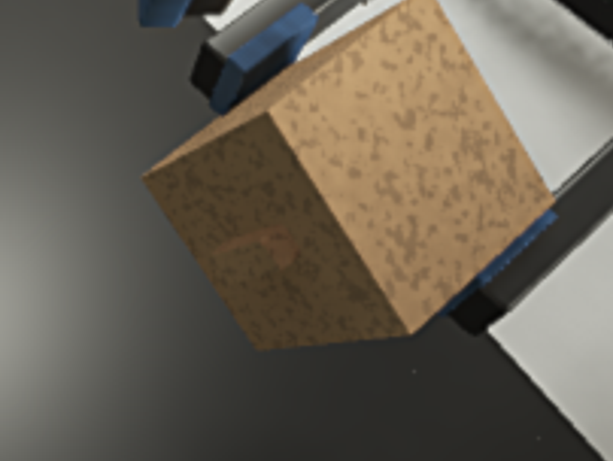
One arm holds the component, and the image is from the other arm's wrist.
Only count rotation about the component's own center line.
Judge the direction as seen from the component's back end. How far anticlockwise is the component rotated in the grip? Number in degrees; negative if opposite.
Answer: +24
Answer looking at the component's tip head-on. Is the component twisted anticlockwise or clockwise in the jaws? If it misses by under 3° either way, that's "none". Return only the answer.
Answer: clockwise
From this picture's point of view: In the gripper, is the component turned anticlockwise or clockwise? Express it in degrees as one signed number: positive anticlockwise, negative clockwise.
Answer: -24
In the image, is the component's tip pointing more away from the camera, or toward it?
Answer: toward
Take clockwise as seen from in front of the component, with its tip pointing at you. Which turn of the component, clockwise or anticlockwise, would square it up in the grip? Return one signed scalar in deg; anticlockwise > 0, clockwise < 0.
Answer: +24
